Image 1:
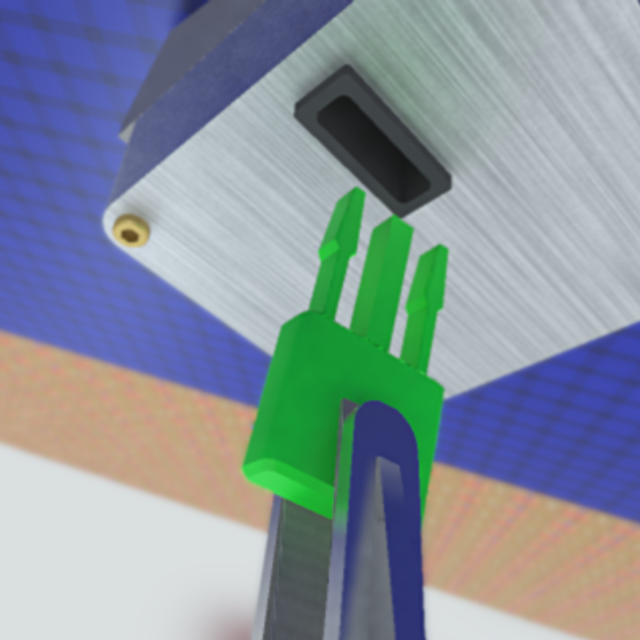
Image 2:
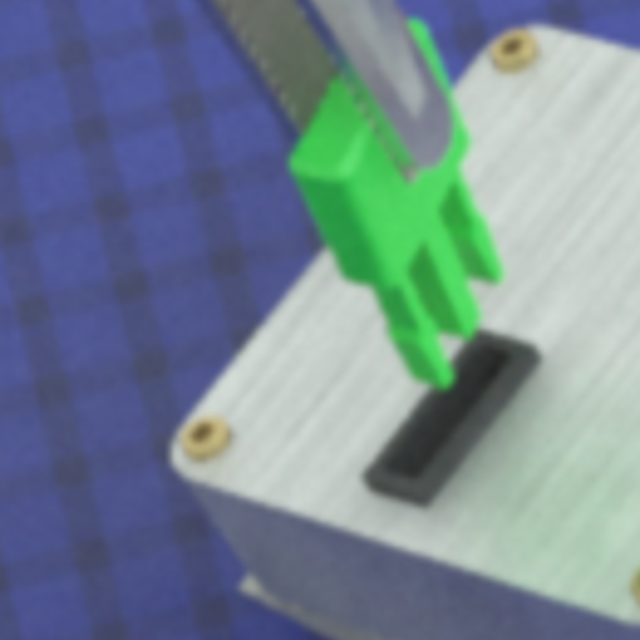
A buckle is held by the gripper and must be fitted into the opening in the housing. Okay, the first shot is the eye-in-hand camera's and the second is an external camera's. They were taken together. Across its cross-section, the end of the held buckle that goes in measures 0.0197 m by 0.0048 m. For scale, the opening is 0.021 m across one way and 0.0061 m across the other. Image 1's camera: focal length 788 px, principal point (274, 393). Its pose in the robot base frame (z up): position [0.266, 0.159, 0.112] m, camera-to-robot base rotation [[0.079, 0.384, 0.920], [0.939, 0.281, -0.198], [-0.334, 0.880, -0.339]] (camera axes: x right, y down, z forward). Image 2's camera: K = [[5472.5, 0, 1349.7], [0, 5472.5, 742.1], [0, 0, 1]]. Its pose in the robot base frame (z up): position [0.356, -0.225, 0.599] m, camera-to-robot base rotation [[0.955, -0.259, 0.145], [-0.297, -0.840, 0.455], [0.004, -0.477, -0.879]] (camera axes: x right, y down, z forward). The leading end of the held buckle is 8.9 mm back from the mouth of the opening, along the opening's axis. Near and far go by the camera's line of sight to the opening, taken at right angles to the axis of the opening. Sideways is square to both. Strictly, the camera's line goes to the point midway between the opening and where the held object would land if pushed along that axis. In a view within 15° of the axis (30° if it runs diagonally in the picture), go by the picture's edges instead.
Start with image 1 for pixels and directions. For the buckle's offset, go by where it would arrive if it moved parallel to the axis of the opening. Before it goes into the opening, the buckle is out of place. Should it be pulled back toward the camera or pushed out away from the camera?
Pulled back
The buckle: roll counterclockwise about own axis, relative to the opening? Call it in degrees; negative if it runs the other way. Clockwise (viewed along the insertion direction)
+12
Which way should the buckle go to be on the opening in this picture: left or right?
left
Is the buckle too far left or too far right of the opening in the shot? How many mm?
Right, 3 mm
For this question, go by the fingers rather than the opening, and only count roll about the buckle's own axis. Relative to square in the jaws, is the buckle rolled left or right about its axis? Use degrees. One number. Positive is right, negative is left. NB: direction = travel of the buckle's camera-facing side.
0
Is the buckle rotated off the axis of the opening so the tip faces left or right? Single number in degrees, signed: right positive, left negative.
+9
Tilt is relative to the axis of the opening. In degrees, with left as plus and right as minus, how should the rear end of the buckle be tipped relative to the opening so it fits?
-9°
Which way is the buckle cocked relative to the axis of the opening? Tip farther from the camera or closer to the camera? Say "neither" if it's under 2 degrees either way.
closer
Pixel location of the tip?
(393, 226)
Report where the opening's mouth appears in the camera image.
(375, 152)
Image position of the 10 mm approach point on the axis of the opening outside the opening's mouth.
(373, 198)
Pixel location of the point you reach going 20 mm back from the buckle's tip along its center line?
(368, 340)
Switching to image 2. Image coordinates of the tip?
(458, 326)
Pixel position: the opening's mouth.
(448, 411)
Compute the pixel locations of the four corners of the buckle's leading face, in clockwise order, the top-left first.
(470, 265), (505, 272), (447, 388), (411, 380)
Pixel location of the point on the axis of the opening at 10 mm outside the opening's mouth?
(413, 357)
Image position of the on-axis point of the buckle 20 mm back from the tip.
(413, 223)
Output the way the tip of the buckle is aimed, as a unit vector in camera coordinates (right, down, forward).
[0.13, 0.54, 0.83]
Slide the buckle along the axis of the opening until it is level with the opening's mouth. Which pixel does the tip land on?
(488, 374)
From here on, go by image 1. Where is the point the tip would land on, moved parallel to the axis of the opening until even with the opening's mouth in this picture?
(394, 185)
